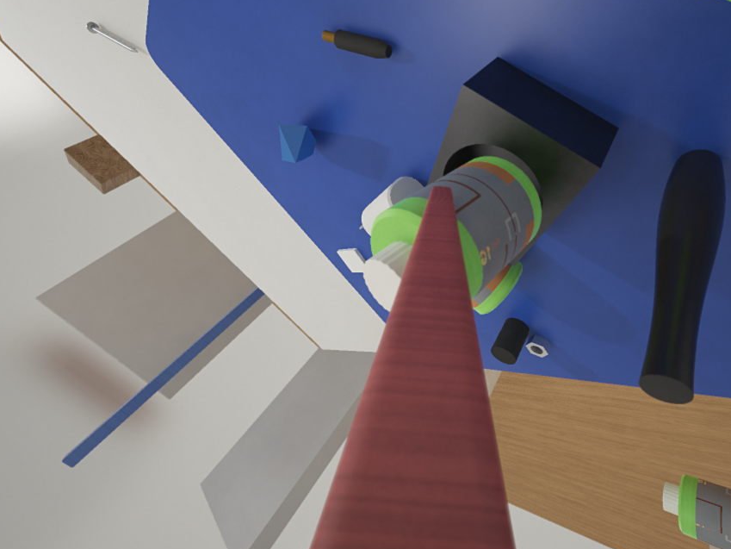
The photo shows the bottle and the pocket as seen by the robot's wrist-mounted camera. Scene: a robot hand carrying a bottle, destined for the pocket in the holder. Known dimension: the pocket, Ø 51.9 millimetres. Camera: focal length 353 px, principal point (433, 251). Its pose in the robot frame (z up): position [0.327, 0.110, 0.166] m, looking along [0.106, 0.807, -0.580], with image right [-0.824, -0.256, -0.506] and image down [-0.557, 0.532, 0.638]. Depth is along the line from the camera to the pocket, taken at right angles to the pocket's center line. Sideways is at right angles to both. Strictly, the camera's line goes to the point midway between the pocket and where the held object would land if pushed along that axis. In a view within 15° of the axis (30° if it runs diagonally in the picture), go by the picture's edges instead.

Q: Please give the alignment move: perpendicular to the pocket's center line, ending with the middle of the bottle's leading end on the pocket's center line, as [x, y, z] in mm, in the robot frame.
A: [5.9, 8.9, 0.0]
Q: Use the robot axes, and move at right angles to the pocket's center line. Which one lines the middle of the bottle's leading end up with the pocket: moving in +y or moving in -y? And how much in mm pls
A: +y, 8.9 mm
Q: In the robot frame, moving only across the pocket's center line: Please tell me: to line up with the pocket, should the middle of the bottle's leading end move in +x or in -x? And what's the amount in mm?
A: +x, 5.9 mm
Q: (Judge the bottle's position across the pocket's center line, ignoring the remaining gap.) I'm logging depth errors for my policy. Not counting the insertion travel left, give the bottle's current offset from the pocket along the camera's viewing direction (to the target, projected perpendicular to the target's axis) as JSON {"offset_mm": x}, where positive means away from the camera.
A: {"offset_mm": -9.3}
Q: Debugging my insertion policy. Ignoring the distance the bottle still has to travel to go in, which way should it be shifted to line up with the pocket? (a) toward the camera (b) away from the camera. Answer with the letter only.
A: b
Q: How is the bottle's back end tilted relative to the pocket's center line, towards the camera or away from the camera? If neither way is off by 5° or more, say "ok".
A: ok
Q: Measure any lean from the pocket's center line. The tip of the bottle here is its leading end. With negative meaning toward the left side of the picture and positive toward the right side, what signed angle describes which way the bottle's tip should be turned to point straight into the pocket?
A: -11°
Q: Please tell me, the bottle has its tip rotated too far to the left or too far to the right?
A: Too far to the right.
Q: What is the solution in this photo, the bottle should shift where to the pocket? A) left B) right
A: A
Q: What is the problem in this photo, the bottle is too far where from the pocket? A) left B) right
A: B
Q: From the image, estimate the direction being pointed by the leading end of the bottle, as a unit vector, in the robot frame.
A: [-0.19, 0.07, -0.98]
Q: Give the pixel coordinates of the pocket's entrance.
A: (489, 194)
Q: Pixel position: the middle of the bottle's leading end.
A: (496, 203)
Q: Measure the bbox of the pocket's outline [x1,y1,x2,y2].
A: [443, 144, 542, 236]
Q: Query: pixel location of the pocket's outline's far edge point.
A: (468, 223)
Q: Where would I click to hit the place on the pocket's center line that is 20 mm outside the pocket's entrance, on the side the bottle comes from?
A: (471, 218)
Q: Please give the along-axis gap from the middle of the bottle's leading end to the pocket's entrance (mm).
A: 12.6 mm
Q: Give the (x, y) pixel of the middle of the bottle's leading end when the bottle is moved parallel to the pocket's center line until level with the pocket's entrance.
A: (507, 188)
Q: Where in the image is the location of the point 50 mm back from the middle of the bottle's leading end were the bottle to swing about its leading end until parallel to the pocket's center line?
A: (440, 281)
